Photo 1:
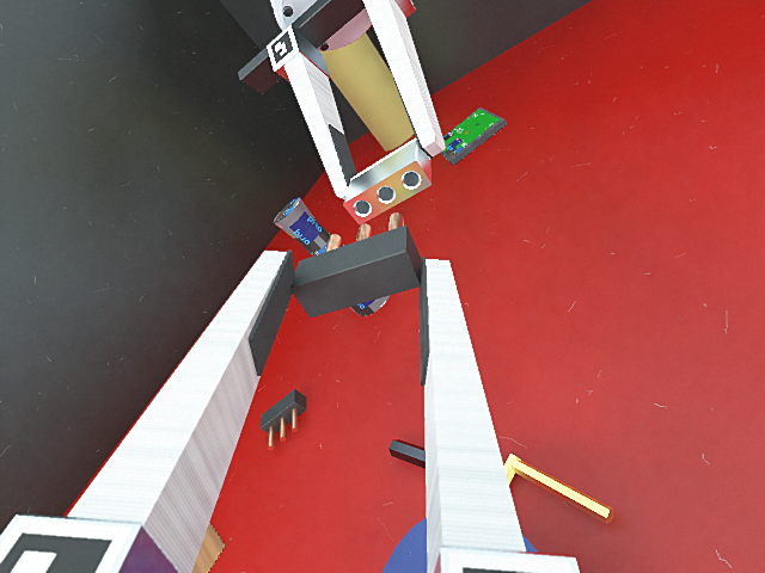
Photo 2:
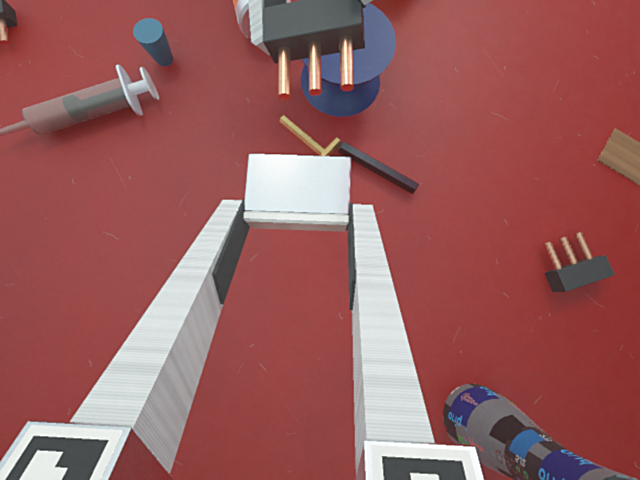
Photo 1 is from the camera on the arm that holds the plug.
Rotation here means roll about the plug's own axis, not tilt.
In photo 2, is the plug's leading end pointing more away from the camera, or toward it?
toward
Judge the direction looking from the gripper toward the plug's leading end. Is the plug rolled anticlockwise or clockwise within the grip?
anticlockwise
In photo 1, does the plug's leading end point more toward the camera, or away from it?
away
